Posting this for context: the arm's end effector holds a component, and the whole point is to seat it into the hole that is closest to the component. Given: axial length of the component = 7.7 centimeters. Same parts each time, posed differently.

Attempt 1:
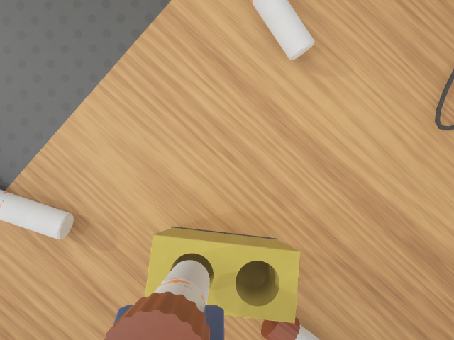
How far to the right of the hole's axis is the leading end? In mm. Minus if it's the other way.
0.0
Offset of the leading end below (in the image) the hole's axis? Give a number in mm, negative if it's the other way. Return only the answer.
0.0
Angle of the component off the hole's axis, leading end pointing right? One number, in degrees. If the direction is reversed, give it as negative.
0
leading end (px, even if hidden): (189, 280)
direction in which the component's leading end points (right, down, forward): [0.00, 0.12, 0.99]

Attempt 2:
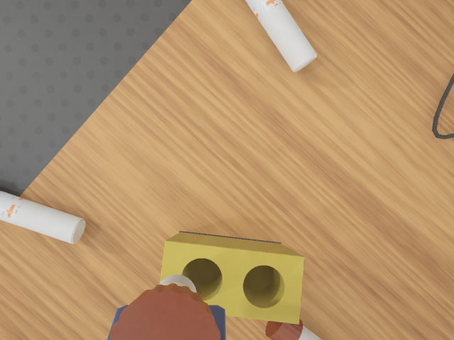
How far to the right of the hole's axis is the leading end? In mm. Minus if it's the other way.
-9.5
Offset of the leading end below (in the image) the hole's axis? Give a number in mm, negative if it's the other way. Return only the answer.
2.5
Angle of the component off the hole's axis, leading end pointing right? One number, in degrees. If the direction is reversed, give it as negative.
-6
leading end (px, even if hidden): (176, 295)
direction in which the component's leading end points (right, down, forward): [-0.10, 0.24, 0.97]

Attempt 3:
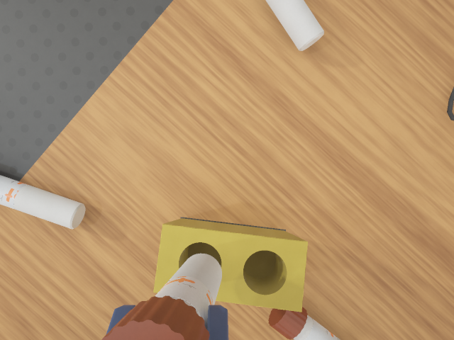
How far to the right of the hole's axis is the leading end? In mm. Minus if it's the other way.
2.0
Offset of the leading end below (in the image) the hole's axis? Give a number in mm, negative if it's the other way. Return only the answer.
1.4
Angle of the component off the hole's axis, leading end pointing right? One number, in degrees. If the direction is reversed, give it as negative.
3
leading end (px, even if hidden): (202, 273)
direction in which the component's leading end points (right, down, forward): [0.08, 0.06, 0.99]

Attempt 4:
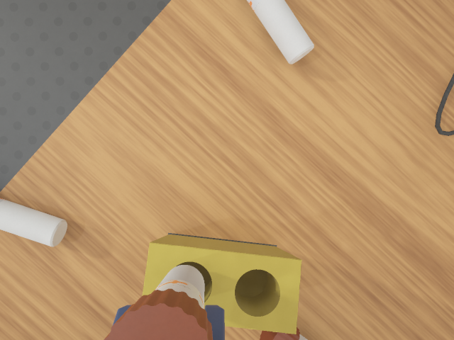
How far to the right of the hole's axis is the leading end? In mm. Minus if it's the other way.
-1.7
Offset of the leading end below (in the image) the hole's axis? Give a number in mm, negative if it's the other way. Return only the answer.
-1.1
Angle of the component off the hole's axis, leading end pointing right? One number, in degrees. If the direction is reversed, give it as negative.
-2
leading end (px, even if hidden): (184, 285)
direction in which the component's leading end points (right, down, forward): [-0.04, 0.16, 0.99]

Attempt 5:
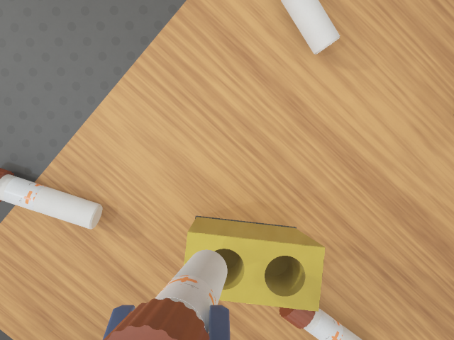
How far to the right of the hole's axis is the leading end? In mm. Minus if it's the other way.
-7.4
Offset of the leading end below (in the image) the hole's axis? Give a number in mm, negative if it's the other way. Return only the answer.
-6.0
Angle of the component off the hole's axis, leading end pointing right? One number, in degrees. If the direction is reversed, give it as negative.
7
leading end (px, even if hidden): (207, 269)
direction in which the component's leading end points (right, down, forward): [0.12, 0.03, 0.99]

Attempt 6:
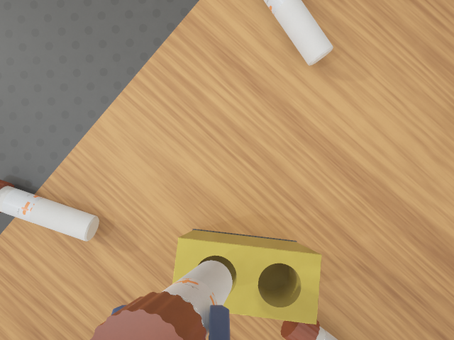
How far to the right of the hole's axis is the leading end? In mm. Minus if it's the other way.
-0.5
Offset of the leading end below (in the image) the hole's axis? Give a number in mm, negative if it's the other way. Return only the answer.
-1.8
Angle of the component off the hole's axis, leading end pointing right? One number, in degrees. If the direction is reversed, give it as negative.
7
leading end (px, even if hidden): (212, 280)
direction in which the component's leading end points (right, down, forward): [0.16, 0.12, 0.98]

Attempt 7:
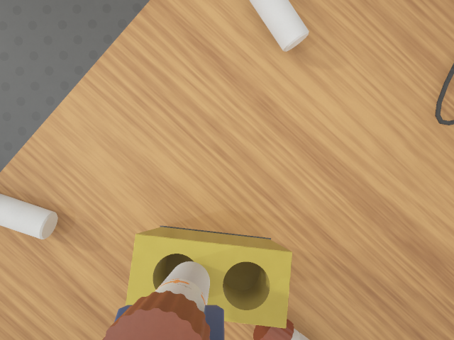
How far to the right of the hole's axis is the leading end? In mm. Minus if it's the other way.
5.9
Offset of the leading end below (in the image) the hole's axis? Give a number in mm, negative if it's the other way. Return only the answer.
1.5
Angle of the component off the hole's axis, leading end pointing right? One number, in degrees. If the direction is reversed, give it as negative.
0
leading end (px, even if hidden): (189, 281)
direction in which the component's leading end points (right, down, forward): [0.00, 0.13, 0.99]

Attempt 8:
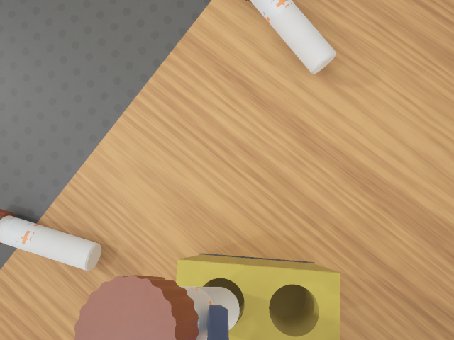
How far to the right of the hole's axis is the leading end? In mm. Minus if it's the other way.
-0.2
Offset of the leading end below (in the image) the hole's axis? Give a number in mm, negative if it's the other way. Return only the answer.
1.8
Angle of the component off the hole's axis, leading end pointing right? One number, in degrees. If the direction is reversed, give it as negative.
8
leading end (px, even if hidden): (219, 309)
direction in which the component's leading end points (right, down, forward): [0.24, 0.33, 0.92]
